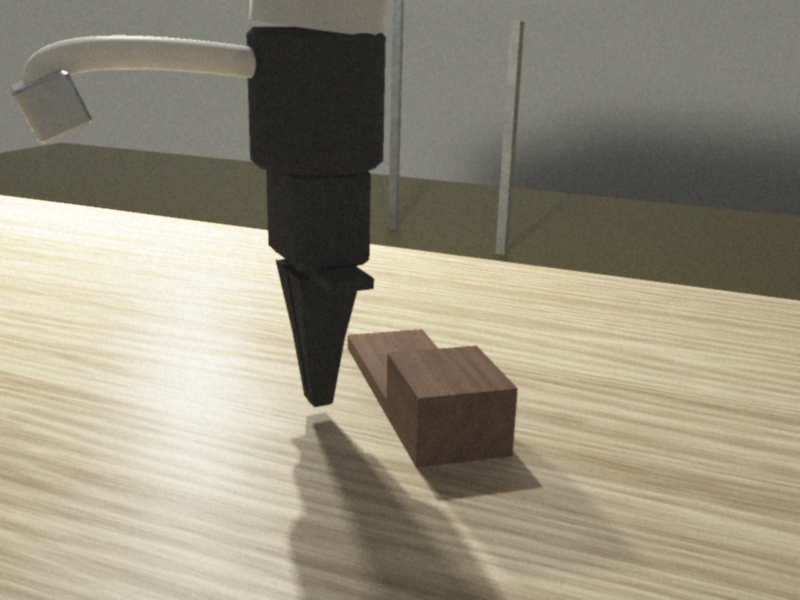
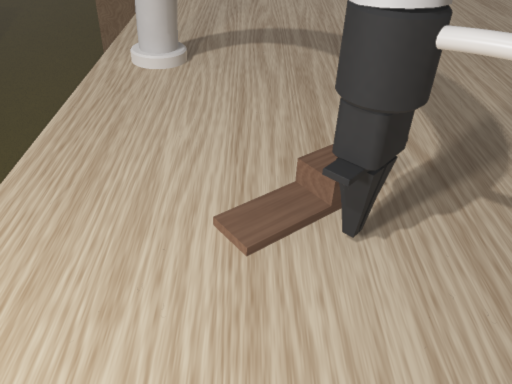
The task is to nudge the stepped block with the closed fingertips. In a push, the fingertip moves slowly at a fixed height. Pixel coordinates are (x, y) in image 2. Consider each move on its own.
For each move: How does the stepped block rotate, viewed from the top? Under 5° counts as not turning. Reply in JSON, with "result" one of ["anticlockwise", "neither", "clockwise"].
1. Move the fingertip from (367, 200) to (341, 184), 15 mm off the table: {"result": "anticlockwise"}
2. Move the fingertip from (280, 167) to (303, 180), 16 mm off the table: {"result": "neither"}
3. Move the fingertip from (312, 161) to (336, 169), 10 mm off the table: {"result": "clockwise"}
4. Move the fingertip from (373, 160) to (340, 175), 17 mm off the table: {"result": "neither"}
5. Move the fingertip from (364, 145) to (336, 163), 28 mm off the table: {"result": "neither"}
